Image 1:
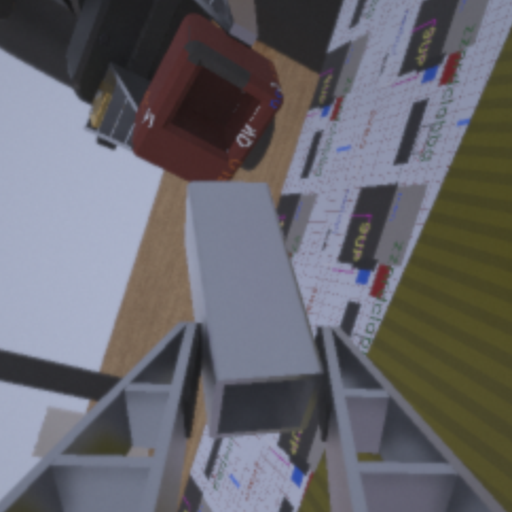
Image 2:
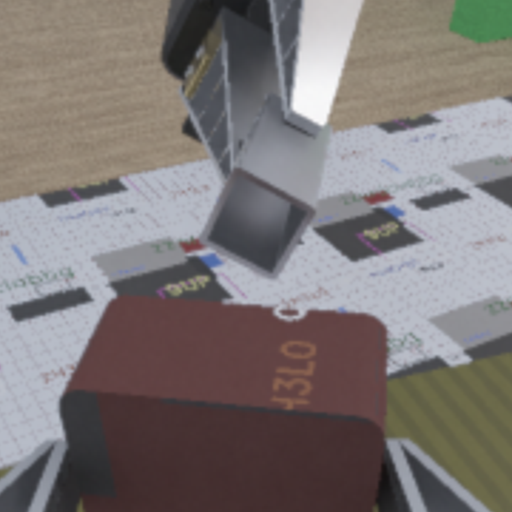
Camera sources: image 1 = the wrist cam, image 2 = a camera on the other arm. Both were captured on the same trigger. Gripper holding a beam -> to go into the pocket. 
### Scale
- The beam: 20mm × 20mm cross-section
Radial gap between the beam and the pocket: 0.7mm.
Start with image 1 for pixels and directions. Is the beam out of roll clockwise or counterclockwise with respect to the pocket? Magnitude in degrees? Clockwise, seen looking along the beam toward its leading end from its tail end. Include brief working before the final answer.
Across its leading end, its midline runs from (185, 215) to (264, 215)
Matched to the pocket, that would run from (190, 200) to (258, 228)
So it's rolled about 26° counterclockwise
Answer: Counterclockwise, 26 deg
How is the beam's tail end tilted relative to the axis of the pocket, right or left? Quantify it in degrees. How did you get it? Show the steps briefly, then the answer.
Leading end at (225, 215)
50 mm back along its center line: (258, 378)
If it were straight, that would be at (238, 372)
The difference has a component of 19.7 px right
At about 5.18 px/mm, that's 19.7 / 5.18 = 3.8 mm
Its tail end leans asin(3.8 / 50) = 4° that way, so its leading end points left
Answer: Right, 4 deg
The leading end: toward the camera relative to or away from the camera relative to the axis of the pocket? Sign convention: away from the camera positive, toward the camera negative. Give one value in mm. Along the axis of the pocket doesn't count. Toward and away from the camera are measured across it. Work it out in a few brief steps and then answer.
Image 1: leading end at (225, 215), pocket at (215, 114)
Image 2: leading end at (255, 226), pocket at (214, 383)
Let g be the gap along the axis, d the offset away from image 1's camera, and s the offset to the right in image 1
s ≈ 0.5 mm
In image 1 it looks 23.9 mm out along the axis: 0.45 g + 0.89 d = 23.9
In image 2 it looks 35.7 mm out along the axis: 0.67 g - 0.26 d - 0.7 s = 35.7
Solving: g = 53.7 mm, d = -0.3 mm
Answer: -0.3
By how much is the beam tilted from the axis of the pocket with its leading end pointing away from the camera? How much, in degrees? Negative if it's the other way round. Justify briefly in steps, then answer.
Leading end at (225, 215)
50 mm back along its center line: (258, 378)
If it were straight, that would be at (238, 372)
The difference has a component of 8.1 px away from the camera
At about 3.17 px/mm, that's 8.1 / 3.17 = 2.6 mm
Its tail end leans asin(2.6 / 50) = 3° that way, so its leading end points toward the camera
Answer: -3
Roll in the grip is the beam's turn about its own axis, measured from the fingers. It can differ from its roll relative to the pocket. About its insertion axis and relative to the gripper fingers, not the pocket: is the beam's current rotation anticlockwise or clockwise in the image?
clockwise
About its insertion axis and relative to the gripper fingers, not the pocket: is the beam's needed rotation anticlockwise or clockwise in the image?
anticlockwise
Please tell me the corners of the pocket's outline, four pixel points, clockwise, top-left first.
(202, 68), (262, 103), (227, 156), (170, 125)
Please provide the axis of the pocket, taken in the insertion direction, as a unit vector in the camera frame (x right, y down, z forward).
[-0.10, -0.72, 0.69]
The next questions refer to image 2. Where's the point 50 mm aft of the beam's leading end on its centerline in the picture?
(281, 150)
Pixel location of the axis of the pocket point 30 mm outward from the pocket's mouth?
(241, 285)
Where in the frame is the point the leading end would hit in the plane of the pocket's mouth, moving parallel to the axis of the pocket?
(210, 384)
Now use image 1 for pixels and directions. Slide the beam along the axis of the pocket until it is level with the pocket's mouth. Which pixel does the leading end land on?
(217, 113)
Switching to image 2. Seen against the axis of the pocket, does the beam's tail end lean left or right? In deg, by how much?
Right, 1 deg
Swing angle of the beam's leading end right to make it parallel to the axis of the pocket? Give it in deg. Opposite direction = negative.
+1
